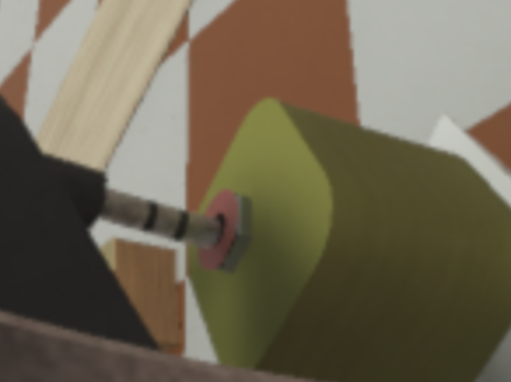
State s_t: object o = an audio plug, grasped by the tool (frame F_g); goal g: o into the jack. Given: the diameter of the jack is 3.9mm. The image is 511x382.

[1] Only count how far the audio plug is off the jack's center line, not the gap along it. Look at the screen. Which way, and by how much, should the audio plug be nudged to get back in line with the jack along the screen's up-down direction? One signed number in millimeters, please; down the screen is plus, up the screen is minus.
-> -0.6 mm
